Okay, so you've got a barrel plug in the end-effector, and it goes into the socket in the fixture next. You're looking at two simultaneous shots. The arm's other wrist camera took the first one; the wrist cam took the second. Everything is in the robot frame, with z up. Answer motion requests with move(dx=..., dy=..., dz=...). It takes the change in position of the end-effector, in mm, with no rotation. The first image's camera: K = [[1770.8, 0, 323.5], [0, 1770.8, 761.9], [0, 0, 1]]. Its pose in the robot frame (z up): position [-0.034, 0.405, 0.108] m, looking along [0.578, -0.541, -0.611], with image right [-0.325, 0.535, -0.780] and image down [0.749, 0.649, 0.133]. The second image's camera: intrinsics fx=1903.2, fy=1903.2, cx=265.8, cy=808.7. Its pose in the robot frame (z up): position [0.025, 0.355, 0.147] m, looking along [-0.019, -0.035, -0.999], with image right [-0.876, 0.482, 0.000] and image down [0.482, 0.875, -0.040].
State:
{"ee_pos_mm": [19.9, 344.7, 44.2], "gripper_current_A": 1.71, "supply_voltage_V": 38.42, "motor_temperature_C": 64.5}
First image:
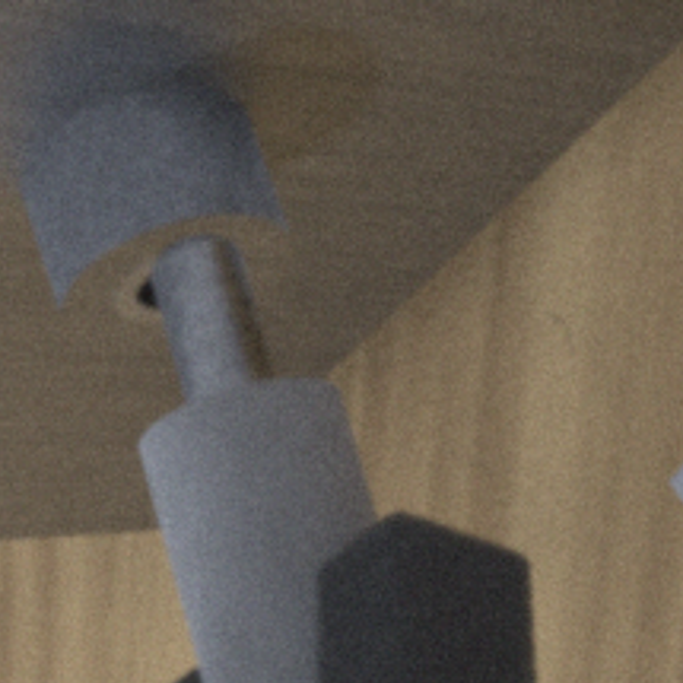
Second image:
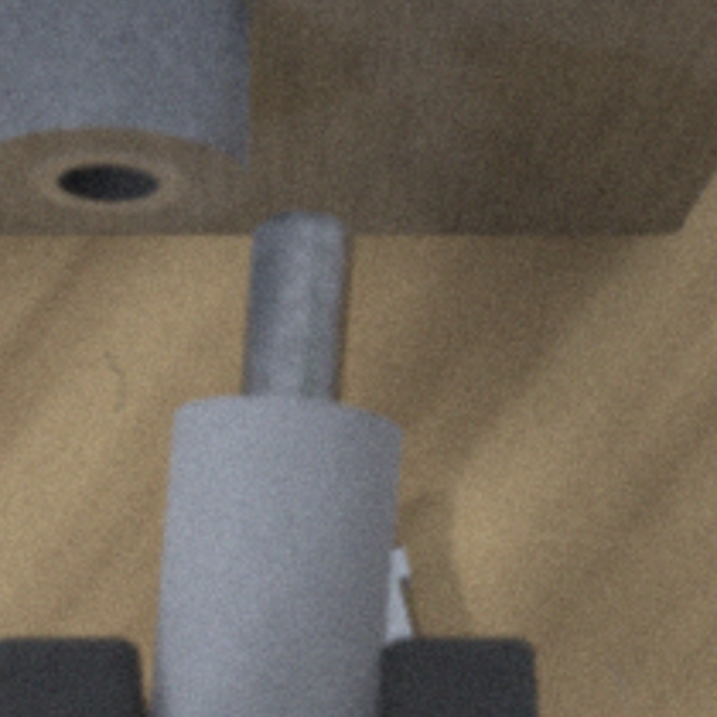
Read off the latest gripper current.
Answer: 1.71 A

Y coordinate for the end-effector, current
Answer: 344.7 mm

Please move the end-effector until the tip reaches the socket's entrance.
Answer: move(dx=7.4, dy=-9.7, dz=-7.3)
